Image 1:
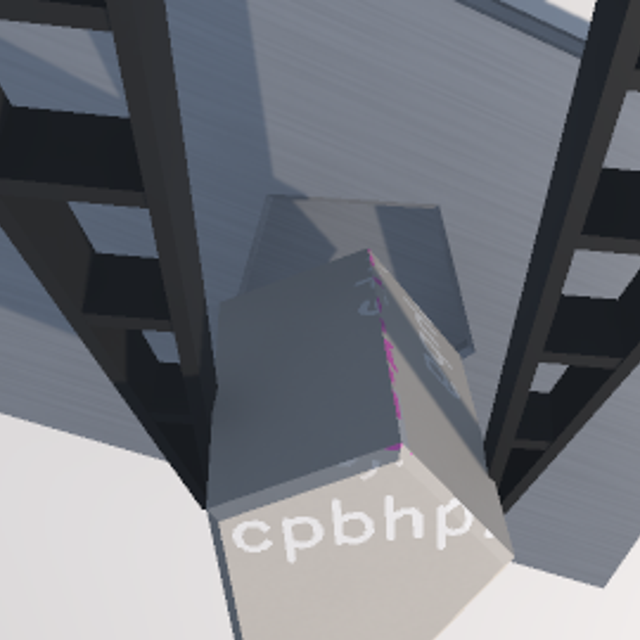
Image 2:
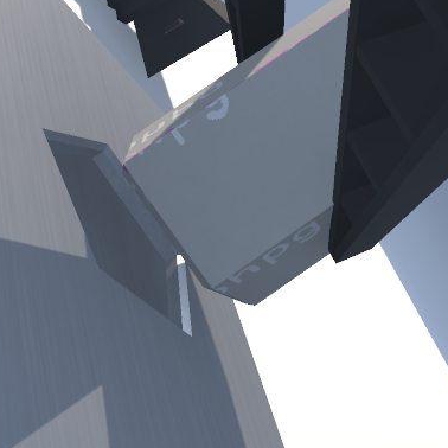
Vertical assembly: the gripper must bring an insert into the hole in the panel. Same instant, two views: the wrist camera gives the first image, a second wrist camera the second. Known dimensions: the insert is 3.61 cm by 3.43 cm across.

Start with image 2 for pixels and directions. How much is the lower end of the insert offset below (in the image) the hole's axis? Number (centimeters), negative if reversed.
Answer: 0.45

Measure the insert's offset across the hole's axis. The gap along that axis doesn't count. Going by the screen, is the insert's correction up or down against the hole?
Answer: The correction is up on the screen.

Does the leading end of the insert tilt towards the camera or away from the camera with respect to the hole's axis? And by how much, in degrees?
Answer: 4 deg towards

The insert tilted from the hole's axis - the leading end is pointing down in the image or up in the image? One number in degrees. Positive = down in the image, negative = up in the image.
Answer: 4

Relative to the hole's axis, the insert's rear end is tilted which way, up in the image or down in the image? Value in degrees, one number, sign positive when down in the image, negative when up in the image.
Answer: -4

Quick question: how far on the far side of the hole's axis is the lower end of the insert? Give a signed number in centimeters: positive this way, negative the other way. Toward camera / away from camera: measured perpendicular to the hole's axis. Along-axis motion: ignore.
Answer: 0.37

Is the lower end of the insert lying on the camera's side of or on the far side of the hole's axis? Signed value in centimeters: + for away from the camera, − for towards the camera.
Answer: 0.37

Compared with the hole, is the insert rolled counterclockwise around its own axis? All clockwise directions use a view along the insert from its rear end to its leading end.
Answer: Yes

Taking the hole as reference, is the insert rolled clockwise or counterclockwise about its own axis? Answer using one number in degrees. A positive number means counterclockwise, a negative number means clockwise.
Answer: 22
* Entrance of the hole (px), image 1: (351, 308)
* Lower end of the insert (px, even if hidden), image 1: (334, 359)
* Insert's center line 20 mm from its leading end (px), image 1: (342, 438)
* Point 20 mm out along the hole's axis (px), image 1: (346, 376)
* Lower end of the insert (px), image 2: (182, 226)
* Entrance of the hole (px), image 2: (128, 226)
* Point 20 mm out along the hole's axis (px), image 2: (235, 163)
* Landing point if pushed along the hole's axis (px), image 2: (150, 245)
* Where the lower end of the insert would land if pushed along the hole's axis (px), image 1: (336, 339)

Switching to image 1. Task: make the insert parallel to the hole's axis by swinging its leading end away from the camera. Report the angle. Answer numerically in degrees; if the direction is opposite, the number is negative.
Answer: 1
